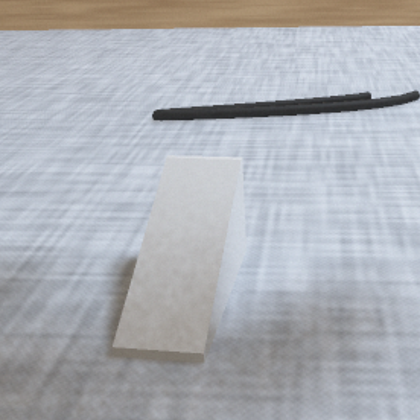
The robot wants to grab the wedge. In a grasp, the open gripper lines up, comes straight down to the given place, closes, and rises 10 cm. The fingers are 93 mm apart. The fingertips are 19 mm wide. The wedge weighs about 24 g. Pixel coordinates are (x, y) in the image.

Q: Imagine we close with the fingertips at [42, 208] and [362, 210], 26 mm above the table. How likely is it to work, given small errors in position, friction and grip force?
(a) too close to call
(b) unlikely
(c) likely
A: a
